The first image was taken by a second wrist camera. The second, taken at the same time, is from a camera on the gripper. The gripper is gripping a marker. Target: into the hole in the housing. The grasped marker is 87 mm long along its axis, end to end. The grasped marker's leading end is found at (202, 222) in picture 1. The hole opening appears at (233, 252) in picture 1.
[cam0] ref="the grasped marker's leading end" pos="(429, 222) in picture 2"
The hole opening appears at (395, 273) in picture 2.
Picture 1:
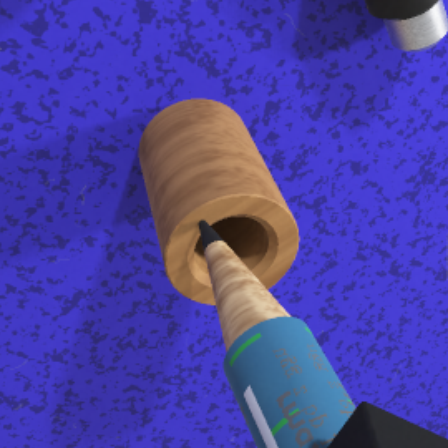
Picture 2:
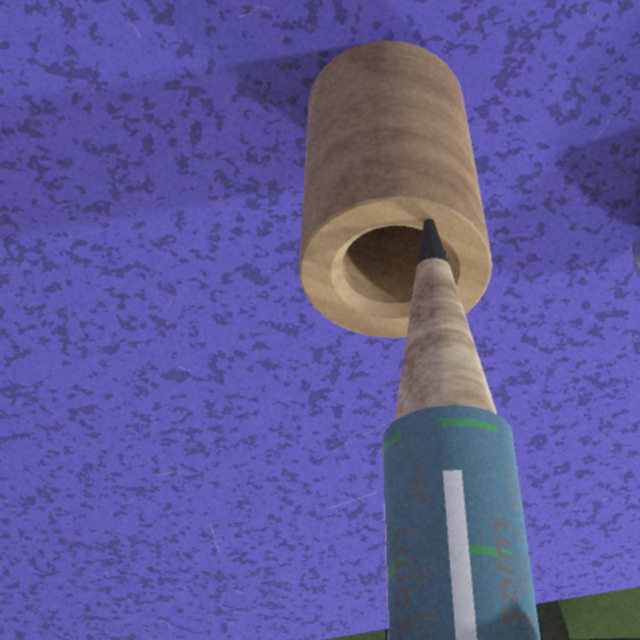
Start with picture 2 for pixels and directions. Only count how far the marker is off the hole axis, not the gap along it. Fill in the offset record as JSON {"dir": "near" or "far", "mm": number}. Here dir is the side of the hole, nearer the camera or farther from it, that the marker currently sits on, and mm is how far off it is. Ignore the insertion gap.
{"dir": "near", "mm": 10.3}

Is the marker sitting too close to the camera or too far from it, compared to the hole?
Too close

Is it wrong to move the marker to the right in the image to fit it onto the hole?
Yes

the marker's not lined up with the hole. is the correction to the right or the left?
to the left

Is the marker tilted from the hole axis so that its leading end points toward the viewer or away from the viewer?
toward

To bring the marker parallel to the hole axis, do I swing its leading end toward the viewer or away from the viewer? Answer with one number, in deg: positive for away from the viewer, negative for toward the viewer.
8

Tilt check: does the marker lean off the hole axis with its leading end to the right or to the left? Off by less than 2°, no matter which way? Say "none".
none
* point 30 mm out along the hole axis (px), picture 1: (271, 351)
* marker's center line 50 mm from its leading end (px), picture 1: (300, 416)
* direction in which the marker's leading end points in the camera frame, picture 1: [-0.41, -0.51, 0.76]
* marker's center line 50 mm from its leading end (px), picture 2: (456, 545)
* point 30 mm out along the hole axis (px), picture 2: (404, 427)
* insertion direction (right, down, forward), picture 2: [-0.02, -0.63, 0.78]
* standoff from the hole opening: 0.3 mm
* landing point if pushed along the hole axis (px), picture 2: (429, 221)
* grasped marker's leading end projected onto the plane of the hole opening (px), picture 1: (201, 222)
